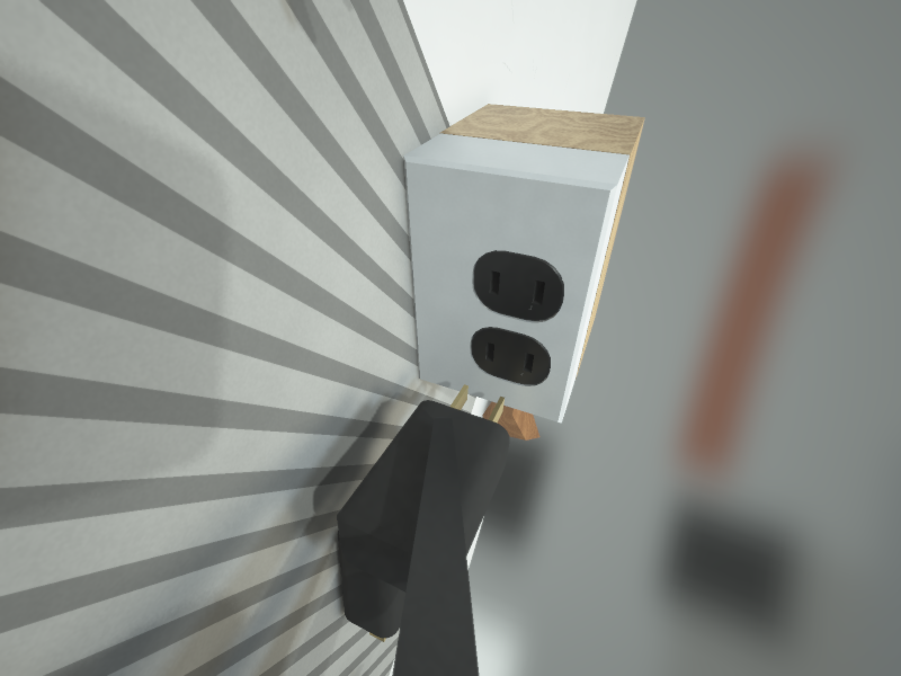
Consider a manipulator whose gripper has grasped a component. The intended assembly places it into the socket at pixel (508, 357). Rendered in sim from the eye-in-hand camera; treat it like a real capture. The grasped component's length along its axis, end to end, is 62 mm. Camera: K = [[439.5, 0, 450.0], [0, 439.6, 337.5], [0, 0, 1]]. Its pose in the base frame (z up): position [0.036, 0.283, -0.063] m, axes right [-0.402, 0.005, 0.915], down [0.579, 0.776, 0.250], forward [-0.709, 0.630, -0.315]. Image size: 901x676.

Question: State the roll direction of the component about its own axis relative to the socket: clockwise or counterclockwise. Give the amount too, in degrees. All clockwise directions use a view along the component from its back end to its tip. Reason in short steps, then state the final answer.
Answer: Across its tip, its midline runs from (464, 390) to (504, 403)
Matched to the socket, that would run from (464, 391) to (504, 403)
So it's rolled about 1° clockwise
Answer: Clockwise, 1 degree

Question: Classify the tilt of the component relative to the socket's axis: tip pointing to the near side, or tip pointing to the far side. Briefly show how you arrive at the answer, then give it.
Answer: If it were straight, the component would be seen about 49° from end-on
It's seen about 44° from end-on
Its back end leans 49 - 44 = 5° to the near side, so its tip points to the far side
Answer: Far side

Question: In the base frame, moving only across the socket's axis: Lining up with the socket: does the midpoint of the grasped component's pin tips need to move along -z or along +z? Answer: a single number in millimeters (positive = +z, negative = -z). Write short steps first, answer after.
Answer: Move right ≈ 1.4 mm, along [0.00, 0.27, 0.96]
Move to the far side ≈ -16.5 mm, along [0.00, 0.96, -0.27]
z: 1.4 × 0.96 + -16.5 × -0.27 = 5.8 mm
Answer: 5.8

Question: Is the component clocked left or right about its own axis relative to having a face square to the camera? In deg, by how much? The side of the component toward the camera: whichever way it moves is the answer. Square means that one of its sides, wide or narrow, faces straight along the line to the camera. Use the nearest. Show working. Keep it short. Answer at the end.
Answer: Across its tip, its midline runs from (464, 390) to (504, 403)
Square to the camera, that would run from (465, 386) to (502, 408)
So it's rolled about 17° left
Answer: Left, 17 degrees

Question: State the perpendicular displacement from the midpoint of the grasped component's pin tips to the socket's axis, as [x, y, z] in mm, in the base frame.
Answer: [0.0, -15.5, 5.8]

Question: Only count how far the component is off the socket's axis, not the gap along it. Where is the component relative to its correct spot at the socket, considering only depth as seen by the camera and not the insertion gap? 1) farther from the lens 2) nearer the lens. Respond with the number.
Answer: 1

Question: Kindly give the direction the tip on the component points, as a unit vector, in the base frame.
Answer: [-1.00, 0.10, 0.00]

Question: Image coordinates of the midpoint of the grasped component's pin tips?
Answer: (483, 397)

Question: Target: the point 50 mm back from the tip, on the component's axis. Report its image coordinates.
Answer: (413, 520)

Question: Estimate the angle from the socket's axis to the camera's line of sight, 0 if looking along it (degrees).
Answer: 43 degrees

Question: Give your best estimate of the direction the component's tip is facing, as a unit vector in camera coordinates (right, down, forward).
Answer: [0.40, -0.50, 0.77]

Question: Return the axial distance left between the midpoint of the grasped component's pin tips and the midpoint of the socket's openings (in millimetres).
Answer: 5.2 mm

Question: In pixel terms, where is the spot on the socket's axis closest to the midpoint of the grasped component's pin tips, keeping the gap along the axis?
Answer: (503, 367)

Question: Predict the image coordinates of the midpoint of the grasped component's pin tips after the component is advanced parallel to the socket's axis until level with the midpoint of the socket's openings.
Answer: (489, 387)
